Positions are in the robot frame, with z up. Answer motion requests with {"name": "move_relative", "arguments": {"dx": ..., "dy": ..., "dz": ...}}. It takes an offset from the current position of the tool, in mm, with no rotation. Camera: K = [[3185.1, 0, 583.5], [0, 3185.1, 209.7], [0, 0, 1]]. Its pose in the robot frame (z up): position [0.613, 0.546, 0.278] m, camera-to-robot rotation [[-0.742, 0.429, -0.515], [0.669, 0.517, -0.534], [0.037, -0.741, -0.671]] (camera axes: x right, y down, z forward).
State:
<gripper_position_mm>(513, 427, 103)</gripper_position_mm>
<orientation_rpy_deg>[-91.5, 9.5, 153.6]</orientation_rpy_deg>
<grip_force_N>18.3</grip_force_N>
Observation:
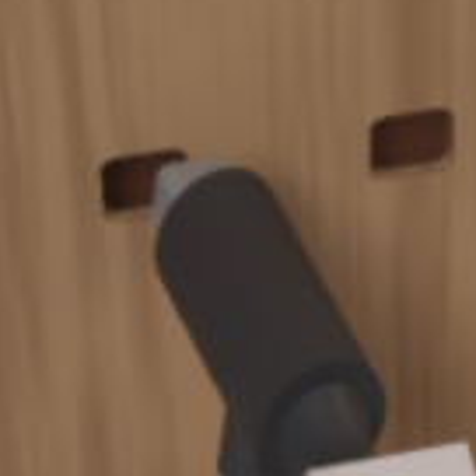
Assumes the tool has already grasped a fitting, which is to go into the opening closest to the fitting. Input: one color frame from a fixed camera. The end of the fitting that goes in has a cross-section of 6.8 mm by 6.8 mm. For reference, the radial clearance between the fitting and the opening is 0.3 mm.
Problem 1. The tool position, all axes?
(513, 427, 103)
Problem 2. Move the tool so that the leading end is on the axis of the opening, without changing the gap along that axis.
{"name": "move_relative", "arguments": {"dx": 3, "dy": -2, "dz": 0}}
